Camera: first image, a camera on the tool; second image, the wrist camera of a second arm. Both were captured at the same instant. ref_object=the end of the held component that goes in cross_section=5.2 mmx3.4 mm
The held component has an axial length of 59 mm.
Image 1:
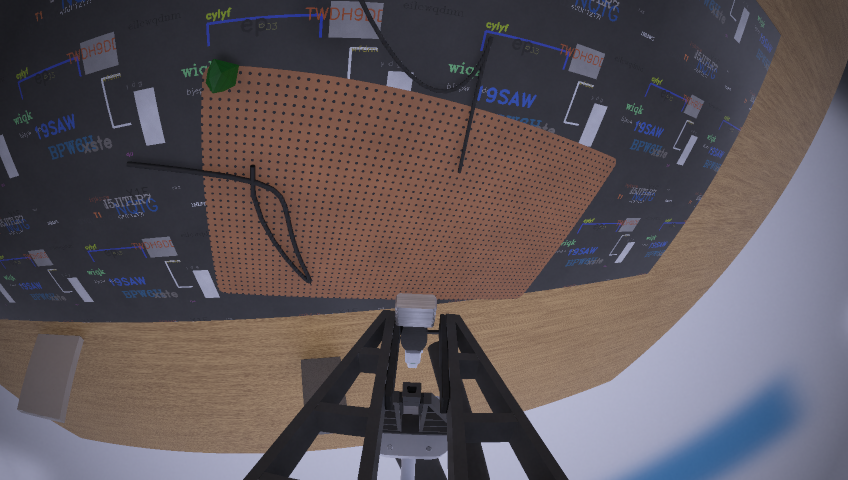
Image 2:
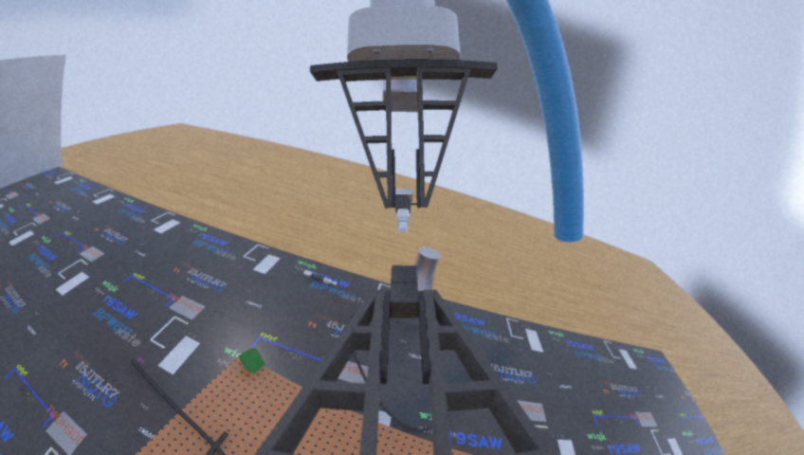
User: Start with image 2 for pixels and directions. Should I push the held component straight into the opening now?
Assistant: Yes. It's lined up and straight, so guide it straight in.
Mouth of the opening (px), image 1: (411, 389)
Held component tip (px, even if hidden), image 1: (412, 365)
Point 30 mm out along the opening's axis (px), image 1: (412, 373)
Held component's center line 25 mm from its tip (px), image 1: (413, 344)
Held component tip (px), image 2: (402, 230)
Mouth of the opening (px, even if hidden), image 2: (403, 273)
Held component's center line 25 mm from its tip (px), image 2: (403, 211)
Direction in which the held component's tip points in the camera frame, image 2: [-0.01, 0.48, -0.88]
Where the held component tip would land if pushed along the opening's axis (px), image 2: (403, 273)
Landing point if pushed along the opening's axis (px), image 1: (411, 389)
